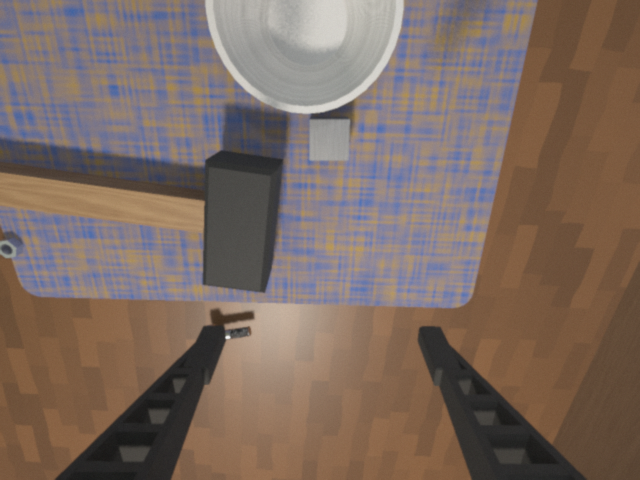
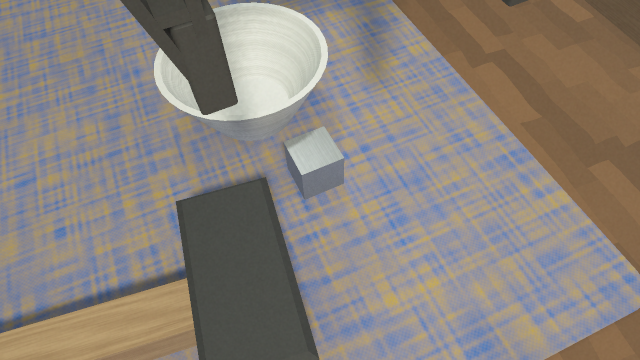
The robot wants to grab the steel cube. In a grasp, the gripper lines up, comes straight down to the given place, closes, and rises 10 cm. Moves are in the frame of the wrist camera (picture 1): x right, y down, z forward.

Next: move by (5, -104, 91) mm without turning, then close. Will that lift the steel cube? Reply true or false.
true

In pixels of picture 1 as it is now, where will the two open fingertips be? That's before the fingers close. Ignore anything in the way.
(272, 127) and (386, 127)

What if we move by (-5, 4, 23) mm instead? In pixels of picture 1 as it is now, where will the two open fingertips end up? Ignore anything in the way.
(227, 328) and (391, 329)

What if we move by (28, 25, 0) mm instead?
(301, 400) and (493, 401)

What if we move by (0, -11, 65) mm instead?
(256, 282) and (385, 282)
